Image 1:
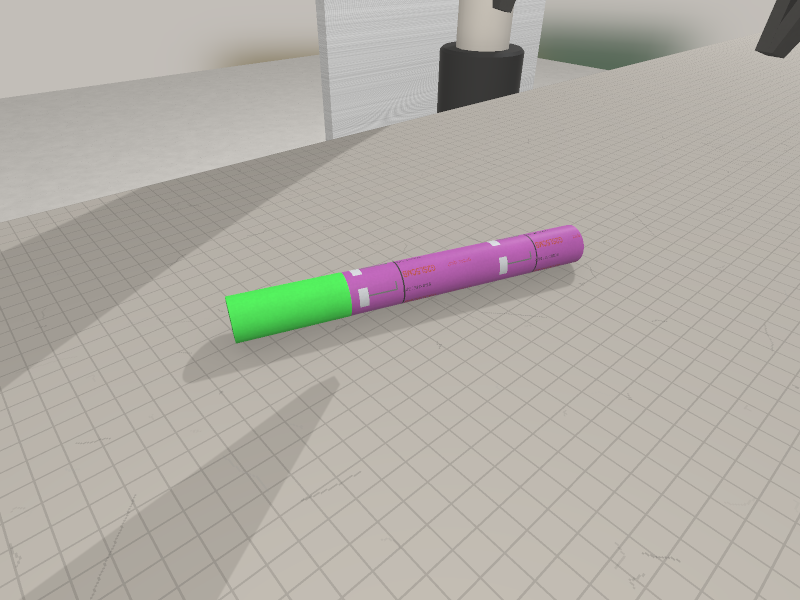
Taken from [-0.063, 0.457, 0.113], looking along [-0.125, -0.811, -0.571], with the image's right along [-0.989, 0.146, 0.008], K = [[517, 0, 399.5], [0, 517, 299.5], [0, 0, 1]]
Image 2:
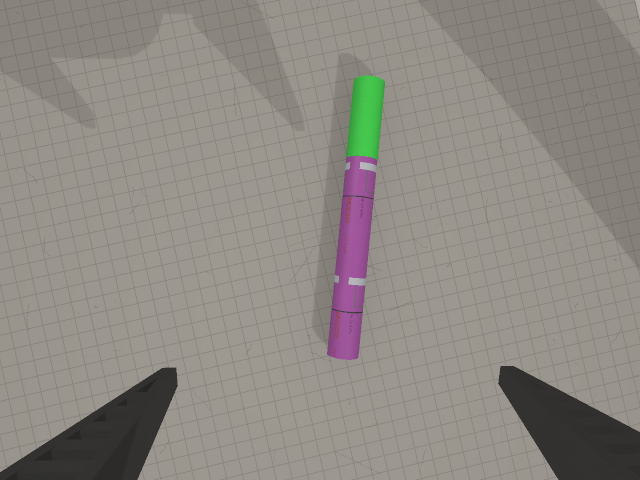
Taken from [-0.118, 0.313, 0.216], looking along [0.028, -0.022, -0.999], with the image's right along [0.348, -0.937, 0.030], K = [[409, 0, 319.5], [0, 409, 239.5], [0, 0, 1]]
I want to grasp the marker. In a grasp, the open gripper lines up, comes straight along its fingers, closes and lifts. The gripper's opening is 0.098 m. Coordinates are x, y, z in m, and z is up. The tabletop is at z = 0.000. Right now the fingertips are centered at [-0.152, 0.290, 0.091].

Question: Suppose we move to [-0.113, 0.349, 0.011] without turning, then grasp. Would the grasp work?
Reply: No.

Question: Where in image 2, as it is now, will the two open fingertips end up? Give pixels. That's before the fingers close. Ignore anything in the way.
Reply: [144, 211] and [342, 212]
